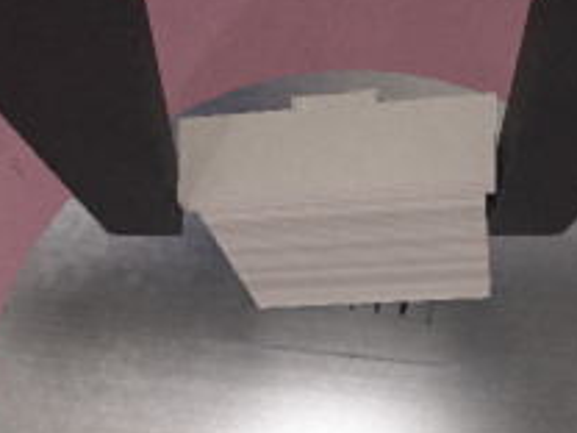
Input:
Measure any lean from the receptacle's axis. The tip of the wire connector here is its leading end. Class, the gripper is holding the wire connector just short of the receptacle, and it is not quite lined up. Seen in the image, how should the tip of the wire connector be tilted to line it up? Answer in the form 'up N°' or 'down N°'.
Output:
up 9°
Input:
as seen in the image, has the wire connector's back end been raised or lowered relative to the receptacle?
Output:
it's been raised.
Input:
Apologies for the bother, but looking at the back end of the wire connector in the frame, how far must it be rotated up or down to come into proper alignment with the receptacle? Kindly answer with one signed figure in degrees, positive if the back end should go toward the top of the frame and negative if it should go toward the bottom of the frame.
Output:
-9°
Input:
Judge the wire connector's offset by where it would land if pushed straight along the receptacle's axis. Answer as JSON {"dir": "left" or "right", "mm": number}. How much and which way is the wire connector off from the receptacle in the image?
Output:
{"dir": "right", "mm": 3.3}
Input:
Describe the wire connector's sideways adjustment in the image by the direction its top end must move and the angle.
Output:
Right, 8°
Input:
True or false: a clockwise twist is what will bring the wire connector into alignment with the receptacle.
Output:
True
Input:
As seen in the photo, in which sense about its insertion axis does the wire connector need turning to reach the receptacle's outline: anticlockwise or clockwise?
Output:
clockwise
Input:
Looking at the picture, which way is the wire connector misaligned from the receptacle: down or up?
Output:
Down
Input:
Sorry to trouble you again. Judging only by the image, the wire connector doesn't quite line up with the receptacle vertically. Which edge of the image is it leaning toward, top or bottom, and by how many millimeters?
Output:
Bottom, 3.3 mm
